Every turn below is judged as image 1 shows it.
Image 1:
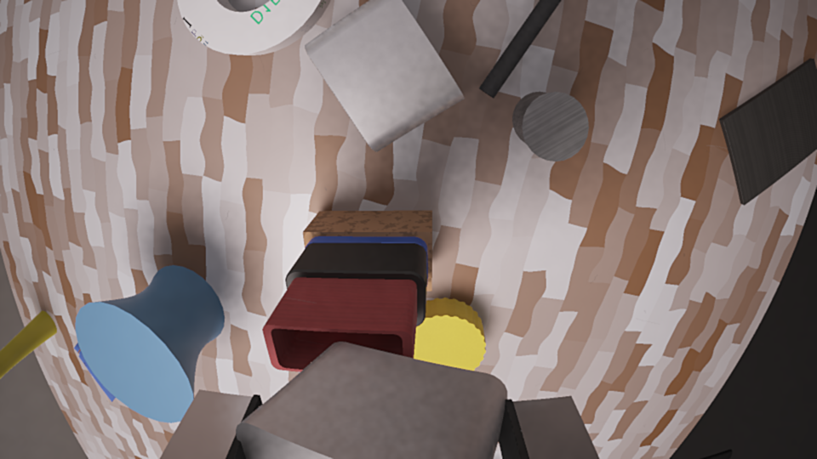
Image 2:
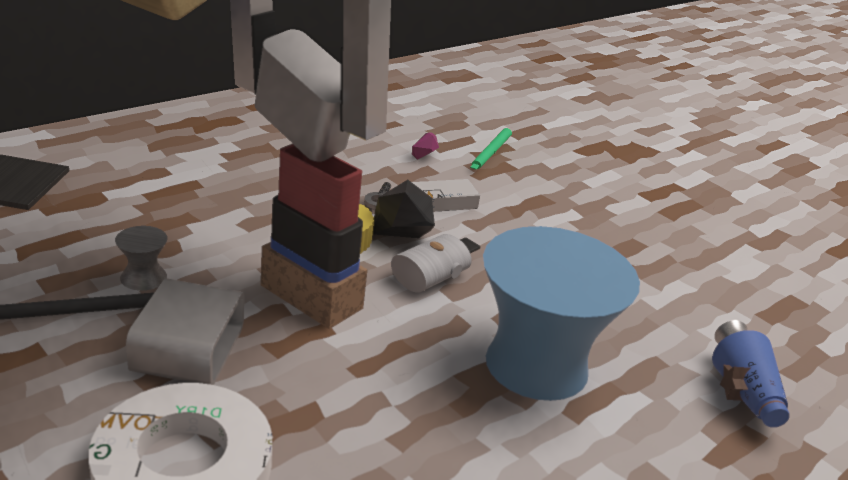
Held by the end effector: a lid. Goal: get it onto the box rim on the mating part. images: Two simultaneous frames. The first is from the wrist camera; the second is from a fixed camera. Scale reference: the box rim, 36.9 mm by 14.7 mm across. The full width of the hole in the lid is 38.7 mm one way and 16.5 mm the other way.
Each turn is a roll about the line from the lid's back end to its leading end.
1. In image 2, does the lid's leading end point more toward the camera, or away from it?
away
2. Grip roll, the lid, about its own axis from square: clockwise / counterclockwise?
clockwise
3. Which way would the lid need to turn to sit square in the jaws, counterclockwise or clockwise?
counterclockwise
